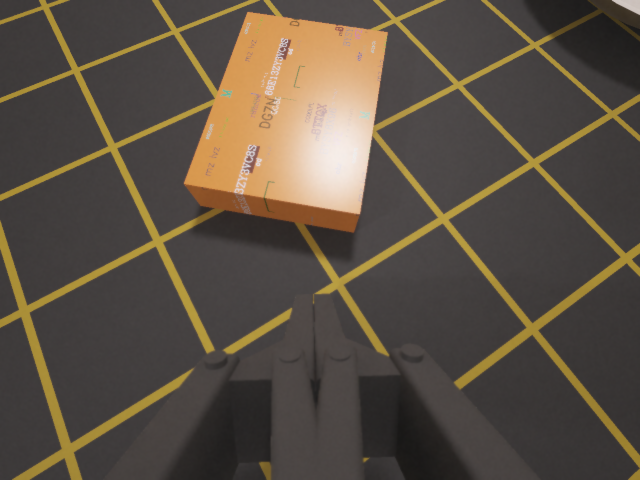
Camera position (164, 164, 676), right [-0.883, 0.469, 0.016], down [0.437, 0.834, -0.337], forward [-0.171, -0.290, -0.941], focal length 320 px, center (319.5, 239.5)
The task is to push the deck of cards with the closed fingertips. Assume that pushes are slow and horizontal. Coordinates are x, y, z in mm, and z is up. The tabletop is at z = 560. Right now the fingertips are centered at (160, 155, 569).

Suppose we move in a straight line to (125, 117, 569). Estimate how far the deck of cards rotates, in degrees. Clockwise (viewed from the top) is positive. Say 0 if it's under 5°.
-15
